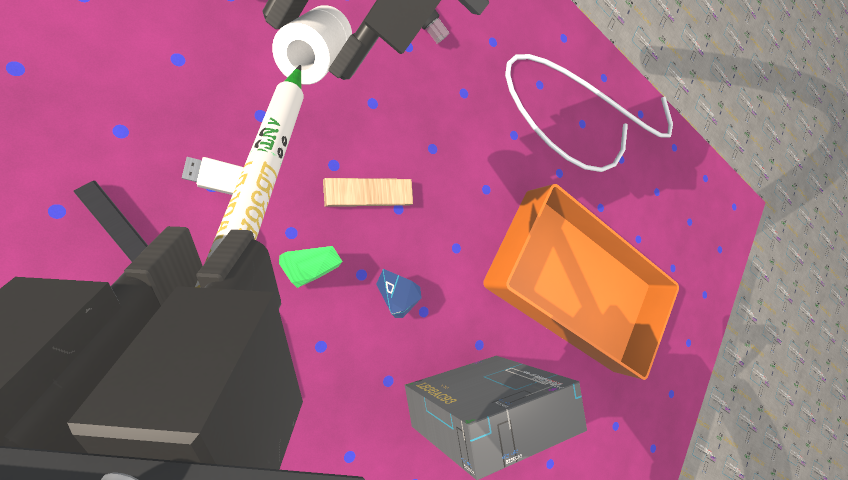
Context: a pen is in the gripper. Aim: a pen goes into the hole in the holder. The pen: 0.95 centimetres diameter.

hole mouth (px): (300, 55)
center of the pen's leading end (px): (300, 66)
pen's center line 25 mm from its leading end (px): (285, 106)
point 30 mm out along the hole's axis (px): (273, 77)
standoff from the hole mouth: 10.6 mm
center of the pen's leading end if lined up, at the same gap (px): (292, 62)
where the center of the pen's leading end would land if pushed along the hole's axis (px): (308, 58)

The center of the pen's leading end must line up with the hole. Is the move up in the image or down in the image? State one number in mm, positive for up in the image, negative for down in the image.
1.2

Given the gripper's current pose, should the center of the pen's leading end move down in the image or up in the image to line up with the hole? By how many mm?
1.2 mm up

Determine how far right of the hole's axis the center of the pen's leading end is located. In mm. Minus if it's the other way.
2.8

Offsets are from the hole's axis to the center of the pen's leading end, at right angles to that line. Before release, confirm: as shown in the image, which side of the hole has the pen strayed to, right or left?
Right

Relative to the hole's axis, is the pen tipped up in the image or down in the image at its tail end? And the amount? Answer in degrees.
16 degrees down

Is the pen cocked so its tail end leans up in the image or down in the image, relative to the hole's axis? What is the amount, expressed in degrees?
16 degrees down
